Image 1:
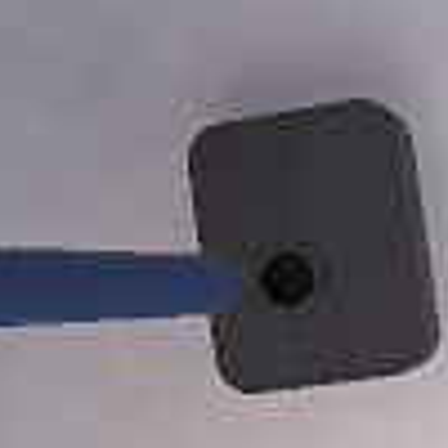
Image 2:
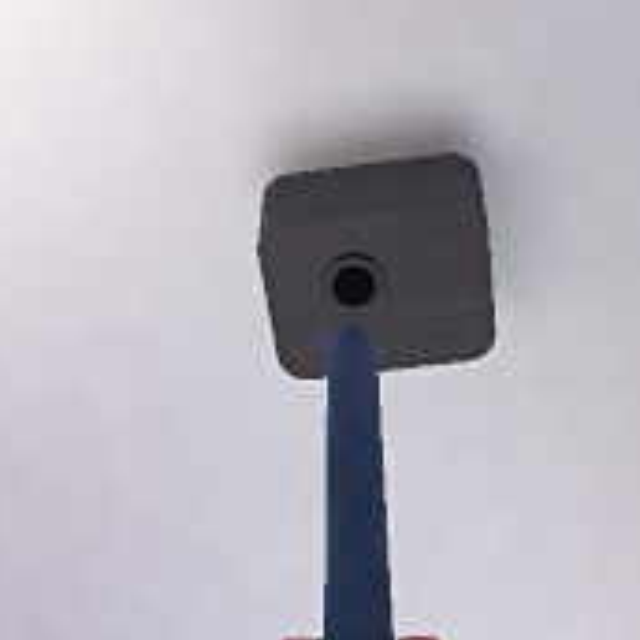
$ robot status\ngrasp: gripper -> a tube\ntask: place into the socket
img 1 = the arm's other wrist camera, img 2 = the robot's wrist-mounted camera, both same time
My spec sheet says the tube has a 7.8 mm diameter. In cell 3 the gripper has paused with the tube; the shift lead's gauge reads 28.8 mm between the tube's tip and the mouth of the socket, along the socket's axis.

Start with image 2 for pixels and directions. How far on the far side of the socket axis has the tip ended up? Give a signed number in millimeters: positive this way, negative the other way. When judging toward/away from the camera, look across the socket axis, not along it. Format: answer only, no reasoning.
-4.9
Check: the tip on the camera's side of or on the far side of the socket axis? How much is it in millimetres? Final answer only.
Camera's side, 4.9 mm
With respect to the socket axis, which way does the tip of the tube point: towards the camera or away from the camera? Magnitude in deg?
Away, 7°
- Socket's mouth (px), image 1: [287, 278]
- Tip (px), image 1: [208, 284]
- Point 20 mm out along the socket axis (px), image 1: [259, 279]
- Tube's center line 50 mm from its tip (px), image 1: [39, 286]
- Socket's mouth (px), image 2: [354, 286]
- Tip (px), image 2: [352, 346]
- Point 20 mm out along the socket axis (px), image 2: [355, 345]
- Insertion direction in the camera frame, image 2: [-0.01, -0.69, 0.73]
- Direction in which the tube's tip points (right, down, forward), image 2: [-0.02, -0.59, 0.81]
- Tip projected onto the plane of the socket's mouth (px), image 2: [351, 260]
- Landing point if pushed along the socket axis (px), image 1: [253, 282]
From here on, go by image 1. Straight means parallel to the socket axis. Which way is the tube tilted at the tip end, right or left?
Right
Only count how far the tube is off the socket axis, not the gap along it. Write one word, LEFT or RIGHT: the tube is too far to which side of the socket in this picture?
LEFT
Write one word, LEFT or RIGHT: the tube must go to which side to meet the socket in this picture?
RIGHT
